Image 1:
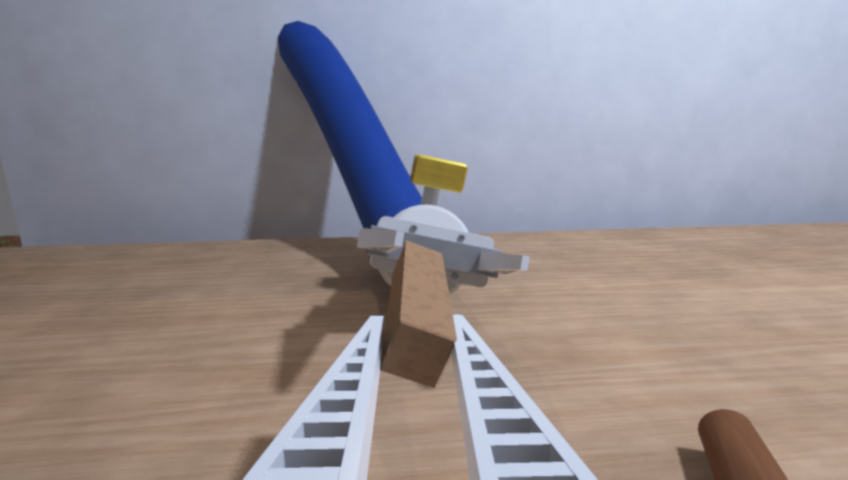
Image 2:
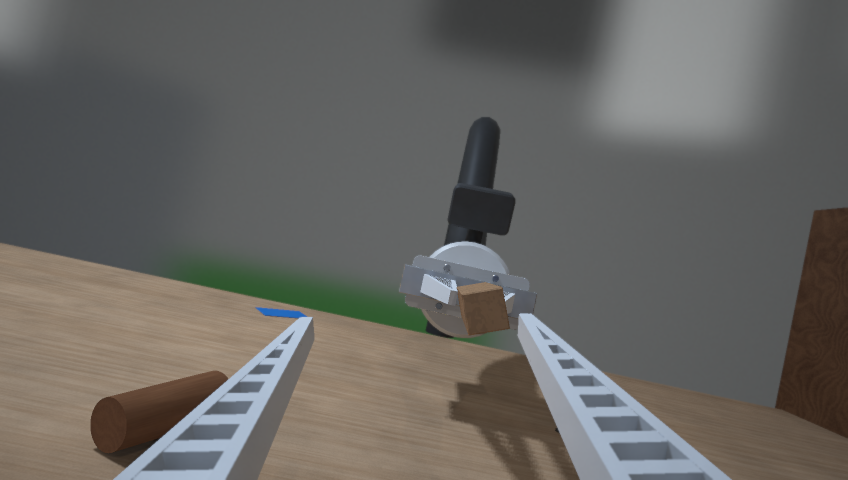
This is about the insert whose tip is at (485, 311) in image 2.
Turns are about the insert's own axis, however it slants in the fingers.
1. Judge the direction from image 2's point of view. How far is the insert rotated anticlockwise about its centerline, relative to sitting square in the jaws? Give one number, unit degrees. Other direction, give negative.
22.0

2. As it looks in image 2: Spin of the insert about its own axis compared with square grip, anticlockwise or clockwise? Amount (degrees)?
22.0 degrees anticlockwise

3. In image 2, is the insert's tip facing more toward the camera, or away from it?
toward
